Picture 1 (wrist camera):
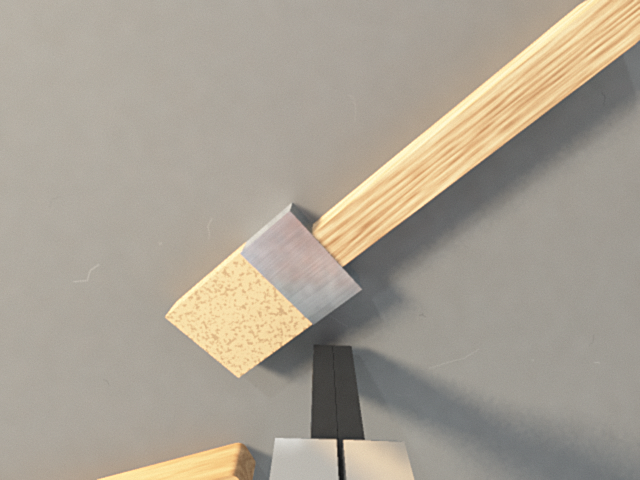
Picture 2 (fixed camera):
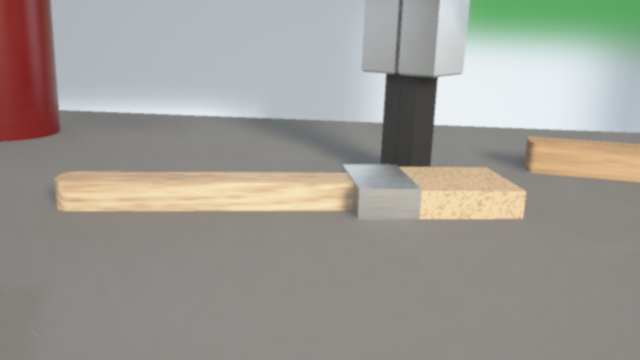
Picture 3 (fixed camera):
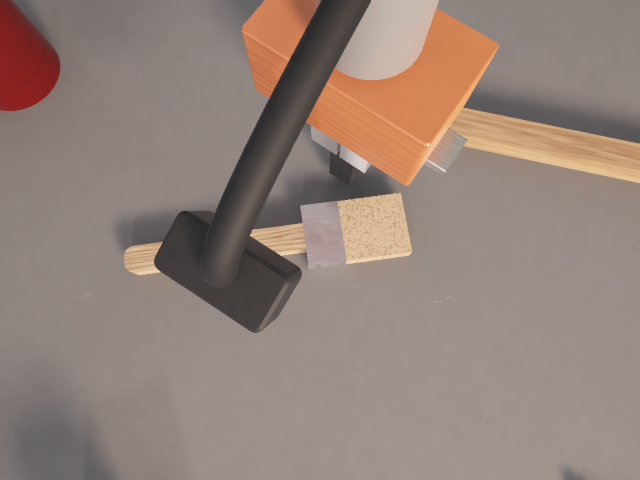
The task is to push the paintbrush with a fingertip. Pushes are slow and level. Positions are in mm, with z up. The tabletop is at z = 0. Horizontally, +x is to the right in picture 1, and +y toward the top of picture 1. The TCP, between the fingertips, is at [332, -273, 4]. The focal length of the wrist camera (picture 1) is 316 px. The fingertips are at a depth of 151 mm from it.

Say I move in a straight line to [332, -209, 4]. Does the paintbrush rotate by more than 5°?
Yes

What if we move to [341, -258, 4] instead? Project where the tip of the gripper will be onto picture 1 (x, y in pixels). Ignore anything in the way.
[352, 336]

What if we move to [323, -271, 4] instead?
[313, 360]
